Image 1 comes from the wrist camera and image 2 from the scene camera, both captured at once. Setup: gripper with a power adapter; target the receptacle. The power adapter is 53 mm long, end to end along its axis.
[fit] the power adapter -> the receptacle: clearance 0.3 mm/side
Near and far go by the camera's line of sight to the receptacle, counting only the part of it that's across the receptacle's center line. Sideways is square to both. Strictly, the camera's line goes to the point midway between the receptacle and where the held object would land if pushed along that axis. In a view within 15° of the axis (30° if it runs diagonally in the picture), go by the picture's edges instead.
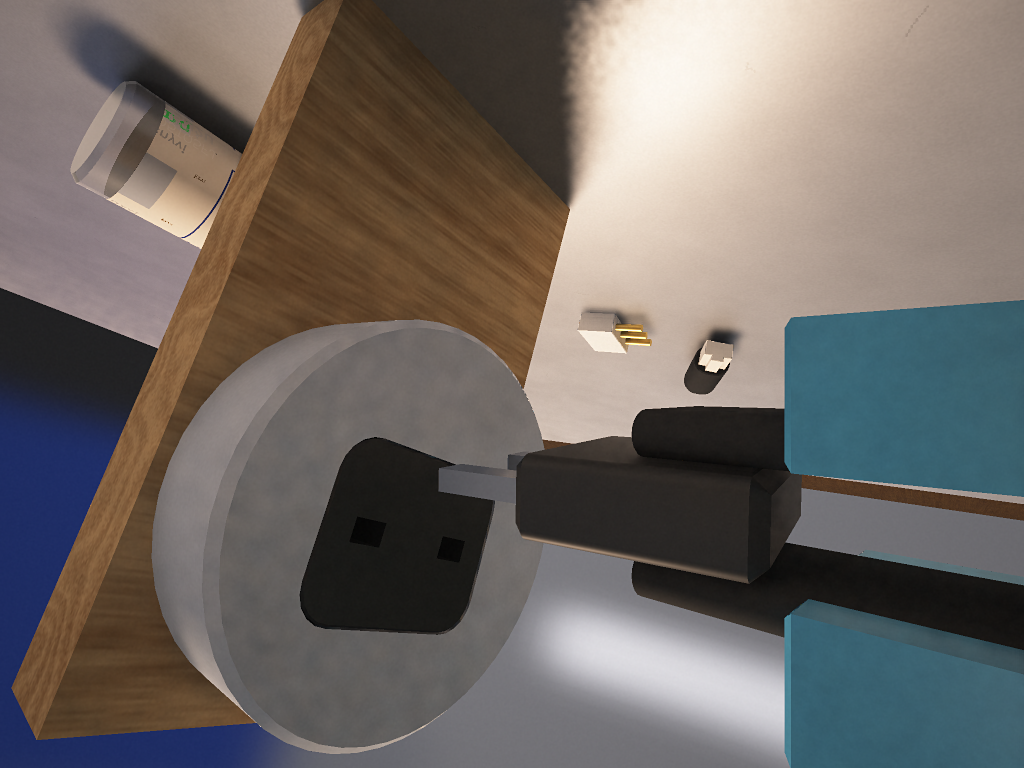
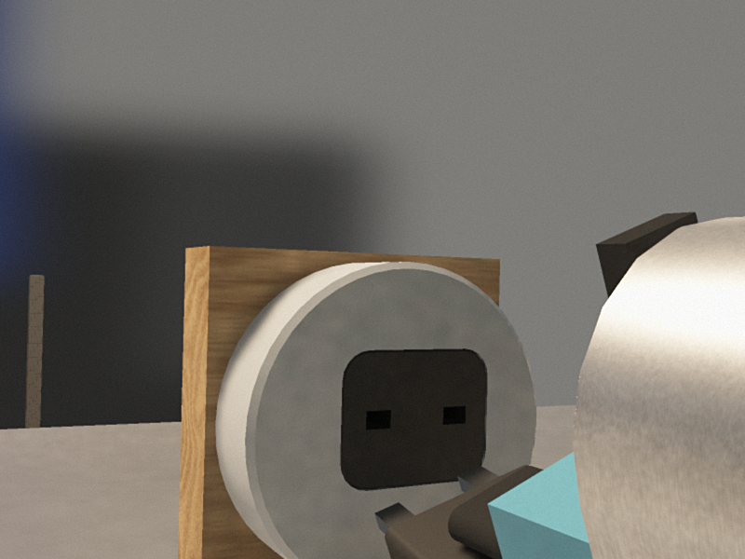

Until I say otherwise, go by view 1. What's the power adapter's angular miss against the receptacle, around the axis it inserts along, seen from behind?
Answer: 20 degrees counterclockwise

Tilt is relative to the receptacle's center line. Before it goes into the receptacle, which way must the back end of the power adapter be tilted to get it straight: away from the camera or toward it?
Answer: The back end must be tilted 8° toward the camera.

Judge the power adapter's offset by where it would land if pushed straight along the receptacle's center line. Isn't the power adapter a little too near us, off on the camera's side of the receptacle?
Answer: No

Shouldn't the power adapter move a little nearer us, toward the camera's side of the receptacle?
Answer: Yes

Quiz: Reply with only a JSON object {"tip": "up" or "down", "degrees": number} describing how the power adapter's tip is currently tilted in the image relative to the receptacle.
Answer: {"tip": "down", "degrees": 3}

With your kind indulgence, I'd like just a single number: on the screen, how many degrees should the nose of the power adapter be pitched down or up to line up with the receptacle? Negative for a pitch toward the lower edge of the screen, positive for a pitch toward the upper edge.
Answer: +3°

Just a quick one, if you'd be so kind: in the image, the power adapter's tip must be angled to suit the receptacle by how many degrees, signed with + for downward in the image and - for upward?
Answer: -3°

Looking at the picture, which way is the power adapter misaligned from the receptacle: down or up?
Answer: Up
